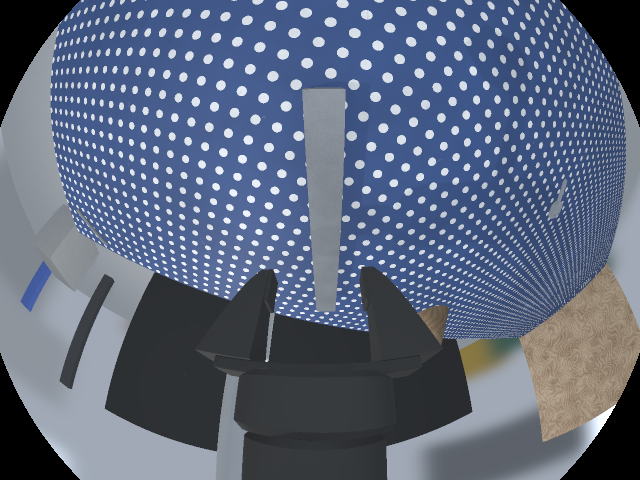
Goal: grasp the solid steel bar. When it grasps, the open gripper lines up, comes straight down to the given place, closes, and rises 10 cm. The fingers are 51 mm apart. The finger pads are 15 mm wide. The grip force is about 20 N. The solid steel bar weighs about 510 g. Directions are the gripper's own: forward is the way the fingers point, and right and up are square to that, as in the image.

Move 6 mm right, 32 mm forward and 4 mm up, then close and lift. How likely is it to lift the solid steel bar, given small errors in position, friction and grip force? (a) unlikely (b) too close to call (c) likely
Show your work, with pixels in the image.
Open fingertips: (290, 235) and (363, 232)
Their height above the table: 9 mm
Way in: clear.
The fingers overlap it by 10 mm from their tips.
Width at the pads: 18 mm
Once gripped, the pads press on it head-on.
Weight: about 510 g
Center of mass: (325, 235), 1 mm horizontally from the middle of where it's gripped
The pads can hold that.
Answer: c

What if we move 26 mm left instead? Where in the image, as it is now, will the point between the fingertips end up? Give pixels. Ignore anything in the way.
(275, 275)
